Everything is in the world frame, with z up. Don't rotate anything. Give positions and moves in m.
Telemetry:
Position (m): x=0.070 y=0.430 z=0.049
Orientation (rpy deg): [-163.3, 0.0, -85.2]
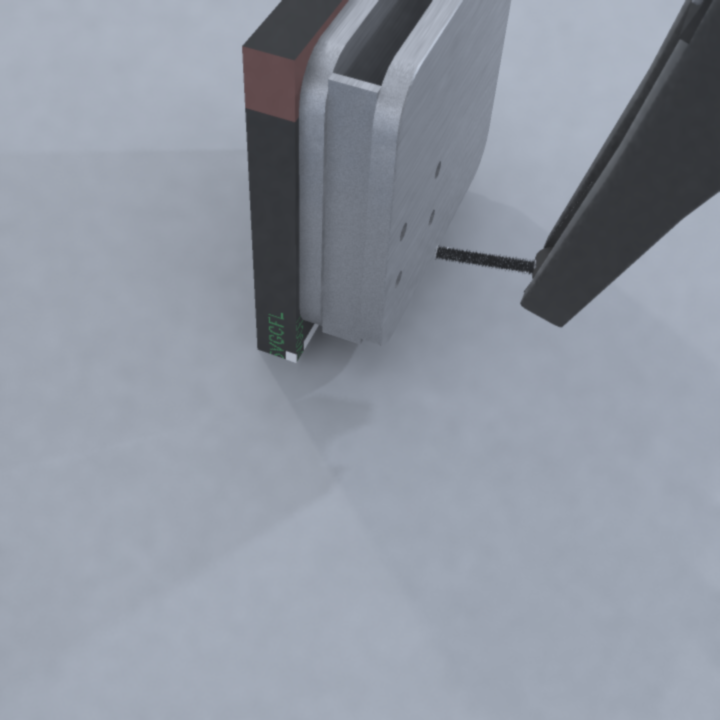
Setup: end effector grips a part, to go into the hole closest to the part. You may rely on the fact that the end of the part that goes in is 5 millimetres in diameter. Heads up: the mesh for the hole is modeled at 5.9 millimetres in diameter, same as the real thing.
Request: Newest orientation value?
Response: [-163.3, 0.0, -85.2]

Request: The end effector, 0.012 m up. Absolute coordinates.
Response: x=0.070 y=0.430 z=0.061
